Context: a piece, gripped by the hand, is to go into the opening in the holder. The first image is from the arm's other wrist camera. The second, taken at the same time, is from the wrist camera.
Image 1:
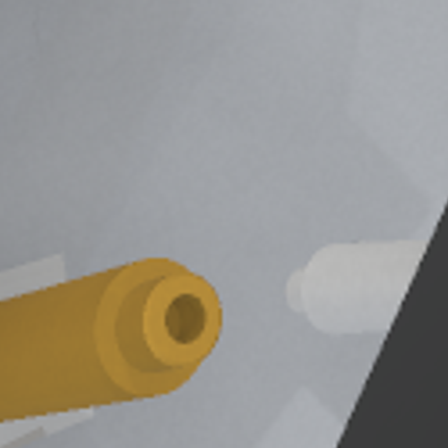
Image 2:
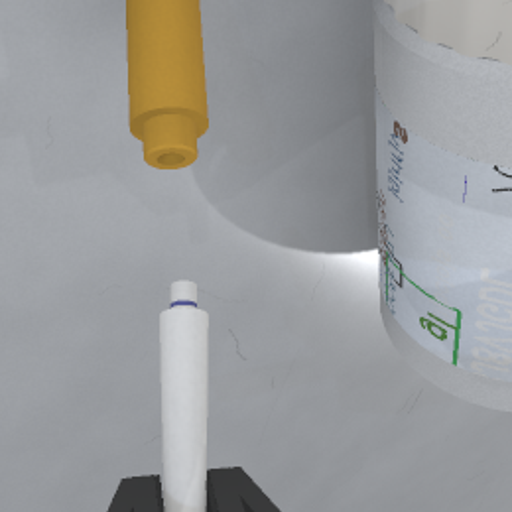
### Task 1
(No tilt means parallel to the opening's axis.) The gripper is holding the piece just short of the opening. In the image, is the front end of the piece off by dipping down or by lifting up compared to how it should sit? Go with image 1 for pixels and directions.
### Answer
up
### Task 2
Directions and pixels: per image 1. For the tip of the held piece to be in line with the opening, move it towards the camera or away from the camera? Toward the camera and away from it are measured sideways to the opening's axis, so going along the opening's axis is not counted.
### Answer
away
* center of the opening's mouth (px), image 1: (185, 318)
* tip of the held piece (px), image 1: (303, 290)
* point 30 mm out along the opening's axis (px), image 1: (387, 272)
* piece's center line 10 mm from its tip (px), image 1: (378, 285)
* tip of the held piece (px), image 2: (183, 285)
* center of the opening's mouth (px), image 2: (170, 159)
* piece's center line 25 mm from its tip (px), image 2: (184, 468)
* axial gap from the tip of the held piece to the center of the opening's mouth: 20.3 mm
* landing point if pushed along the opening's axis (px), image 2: (176, 156)
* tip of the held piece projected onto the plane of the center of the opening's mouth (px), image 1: (174, 320)
